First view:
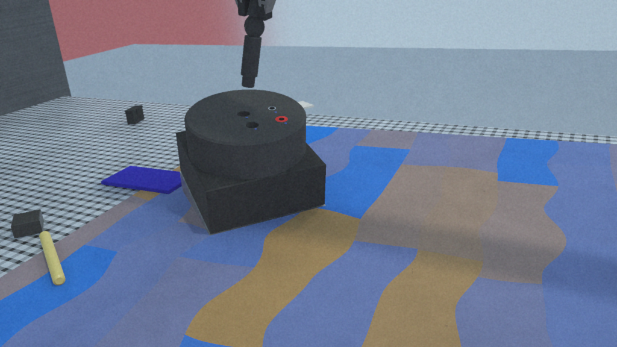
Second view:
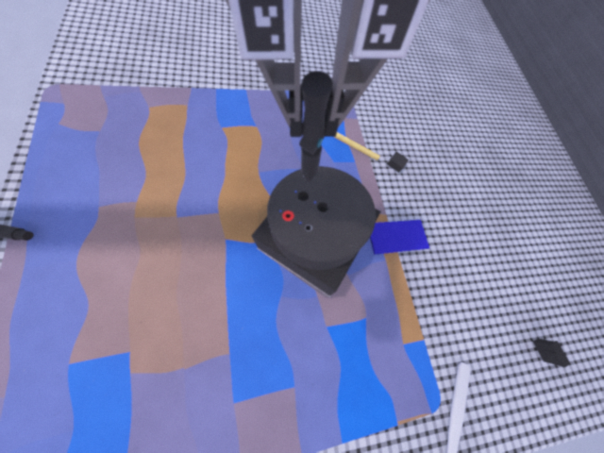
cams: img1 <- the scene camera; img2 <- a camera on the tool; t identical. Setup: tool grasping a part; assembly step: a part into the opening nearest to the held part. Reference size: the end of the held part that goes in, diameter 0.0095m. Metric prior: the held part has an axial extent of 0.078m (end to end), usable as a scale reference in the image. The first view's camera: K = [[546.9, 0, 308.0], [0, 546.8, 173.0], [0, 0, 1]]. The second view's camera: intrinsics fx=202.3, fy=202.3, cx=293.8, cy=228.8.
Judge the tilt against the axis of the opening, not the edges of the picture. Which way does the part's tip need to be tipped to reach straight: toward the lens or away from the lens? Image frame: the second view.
Toward the lens, by 12.4°.
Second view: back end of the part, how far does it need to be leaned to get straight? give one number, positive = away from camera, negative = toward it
+12.4°
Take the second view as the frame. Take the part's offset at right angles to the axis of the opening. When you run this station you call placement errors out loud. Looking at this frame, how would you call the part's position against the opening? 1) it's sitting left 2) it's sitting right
2
